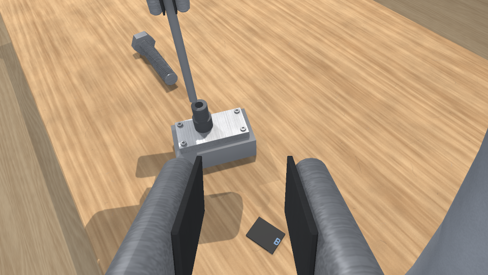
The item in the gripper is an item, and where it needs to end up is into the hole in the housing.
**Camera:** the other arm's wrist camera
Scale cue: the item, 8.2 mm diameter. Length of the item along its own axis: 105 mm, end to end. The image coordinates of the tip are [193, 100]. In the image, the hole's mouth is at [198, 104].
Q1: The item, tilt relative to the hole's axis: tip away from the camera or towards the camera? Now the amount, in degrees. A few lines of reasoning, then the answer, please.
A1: If it were straight, the item would be seen about 45° from end-on
It's seen about 55° from end-on
Its tail end leans 55 - 45 = 10° away from the camera, so its tip points towards the camera
Final answer: towards, 10 deg
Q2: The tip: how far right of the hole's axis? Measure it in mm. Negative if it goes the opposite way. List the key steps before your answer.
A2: Tip at [193, 100], hole at [198, 104]
Gap along the axis ≈ 8.7 mm
Pushed straight in, it lands at [194, 106]
Its miss has a component of 4.3 px left
Scale that way ≈ 0.96 px/mm
Offset = 4.3 / 0.96 = 4.5 mm
Final answer: -4.5
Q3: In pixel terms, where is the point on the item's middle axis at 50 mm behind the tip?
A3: [182, 56]
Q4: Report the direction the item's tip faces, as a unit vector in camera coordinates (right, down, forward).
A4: [0.09, 0.73, 0.68]
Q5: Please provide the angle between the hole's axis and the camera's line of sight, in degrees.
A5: 44 deg
